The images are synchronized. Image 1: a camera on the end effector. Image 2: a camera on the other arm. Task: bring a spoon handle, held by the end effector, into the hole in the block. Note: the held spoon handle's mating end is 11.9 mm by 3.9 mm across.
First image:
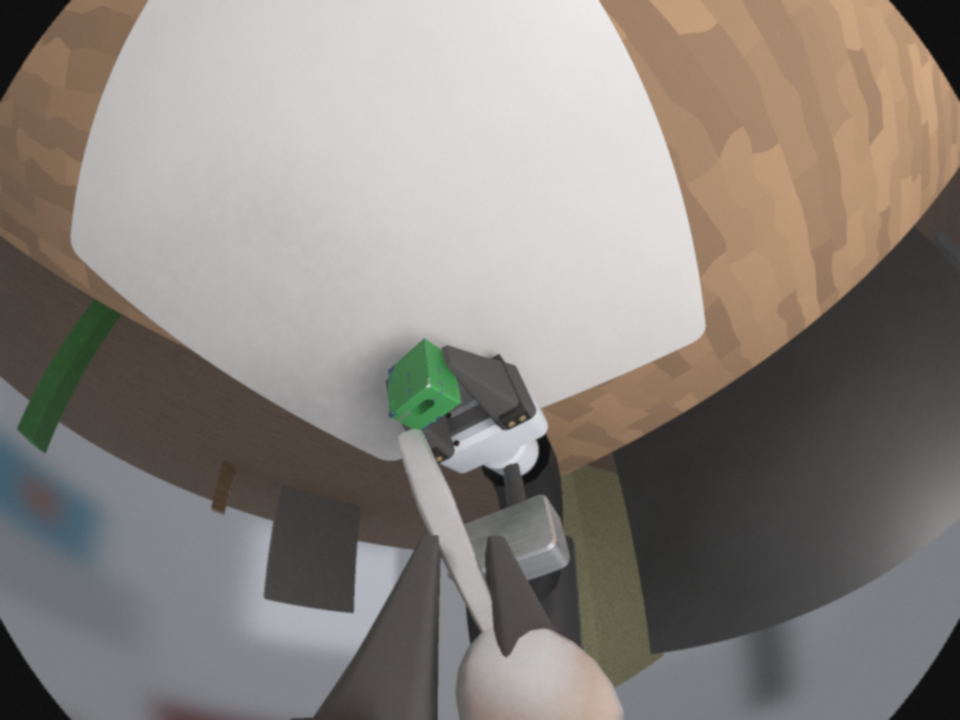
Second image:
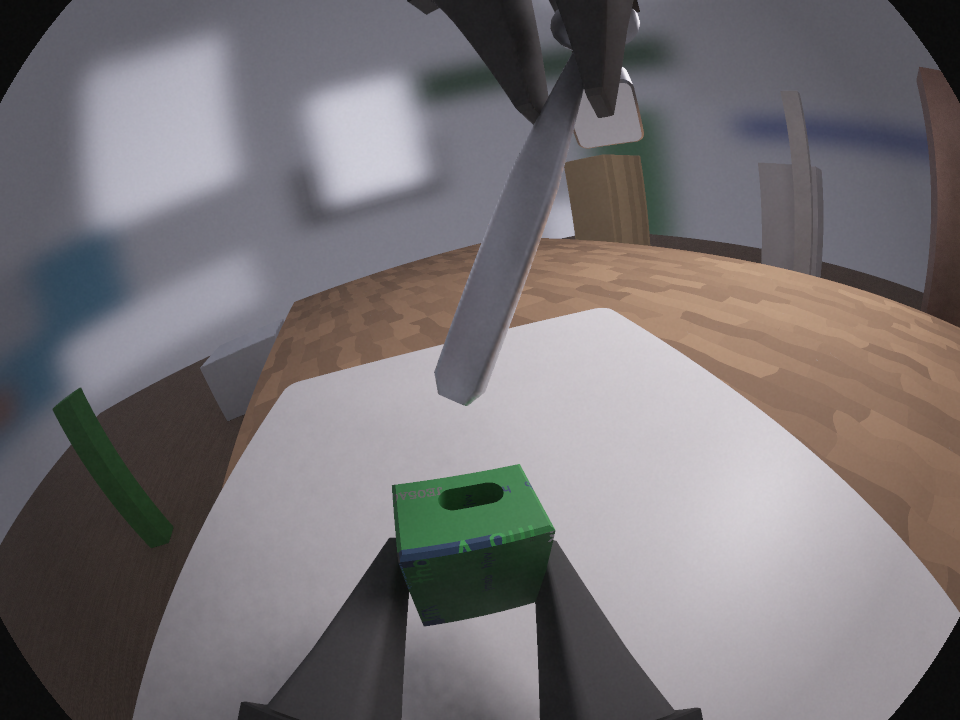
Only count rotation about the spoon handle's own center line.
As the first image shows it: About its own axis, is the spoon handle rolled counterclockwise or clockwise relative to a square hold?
Counterclockwise

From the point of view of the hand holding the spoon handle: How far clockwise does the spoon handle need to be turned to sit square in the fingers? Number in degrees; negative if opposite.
16

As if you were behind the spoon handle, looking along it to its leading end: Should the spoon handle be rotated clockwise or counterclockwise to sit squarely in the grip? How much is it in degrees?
Clockwise, 16 deg
